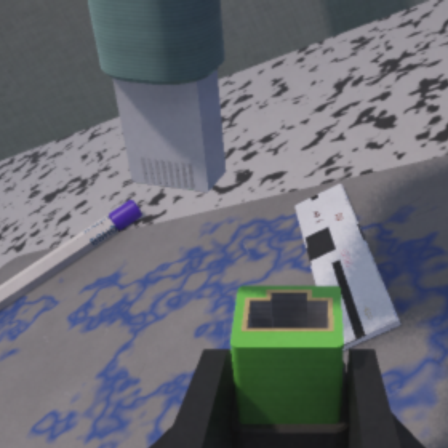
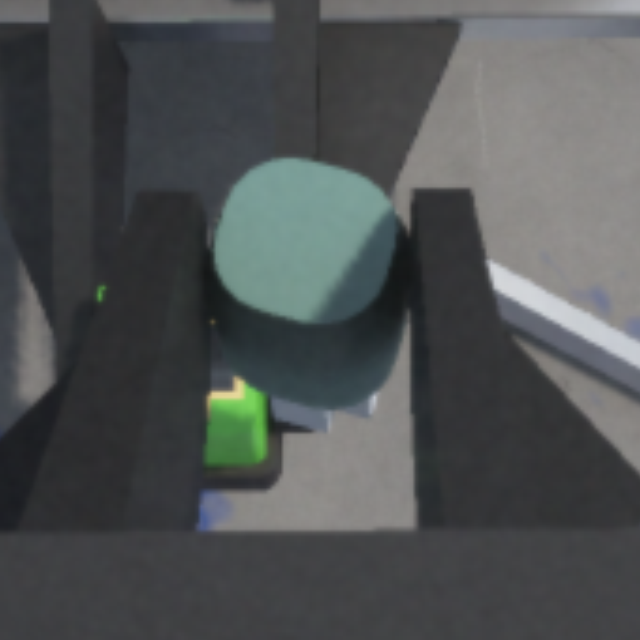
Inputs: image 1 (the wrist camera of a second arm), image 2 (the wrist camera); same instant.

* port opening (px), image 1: [288, 314]
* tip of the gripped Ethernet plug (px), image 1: [179, 178]
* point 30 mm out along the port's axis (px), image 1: [282, 119]
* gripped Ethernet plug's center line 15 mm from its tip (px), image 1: [164, 66]
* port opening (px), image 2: [176, 357]
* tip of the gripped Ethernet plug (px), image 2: [318, 369]
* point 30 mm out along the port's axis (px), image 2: [138, 268]
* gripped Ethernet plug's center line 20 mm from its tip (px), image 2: [312, 306]
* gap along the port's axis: 19.3 mm
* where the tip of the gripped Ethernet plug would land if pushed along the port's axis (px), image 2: [323, 416]
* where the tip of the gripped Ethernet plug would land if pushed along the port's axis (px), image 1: [195, 291]
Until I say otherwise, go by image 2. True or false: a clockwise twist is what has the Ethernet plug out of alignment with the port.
True
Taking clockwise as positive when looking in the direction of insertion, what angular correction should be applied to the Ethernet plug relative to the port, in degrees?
-16°
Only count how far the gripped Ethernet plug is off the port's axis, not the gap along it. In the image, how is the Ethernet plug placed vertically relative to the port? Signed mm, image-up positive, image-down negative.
-6.2 mm
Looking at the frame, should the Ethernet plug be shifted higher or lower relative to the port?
Higher
